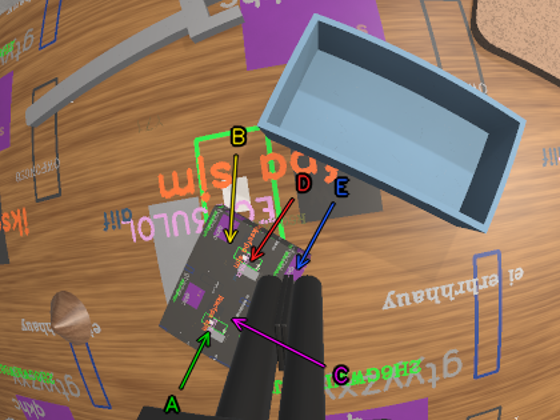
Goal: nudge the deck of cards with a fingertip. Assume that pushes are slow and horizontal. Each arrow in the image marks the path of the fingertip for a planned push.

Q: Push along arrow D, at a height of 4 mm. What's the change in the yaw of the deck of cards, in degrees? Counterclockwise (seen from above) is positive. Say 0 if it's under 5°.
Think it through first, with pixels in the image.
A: The push goes from (292, 199) to (252, 259).
In the image, it goes mostly down.
The center of mass is at (231, 292).
The push's line passes through the center of mass.
Pushing down, through the center of mass, slides it with almost no turn.
Answer: 0
